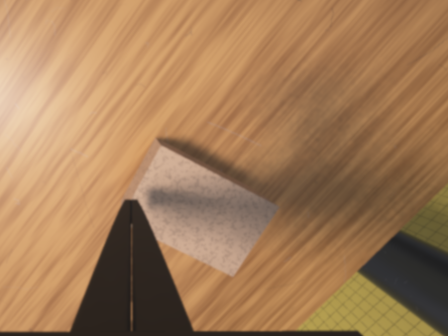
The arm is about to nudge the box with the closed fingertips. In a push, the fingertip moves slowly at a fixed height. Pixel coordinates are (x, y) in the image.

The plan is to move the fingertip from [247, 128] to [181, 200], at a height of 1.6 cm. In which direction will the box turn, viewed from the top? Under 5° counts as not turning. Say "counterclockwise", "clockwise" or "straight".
counterclockwise
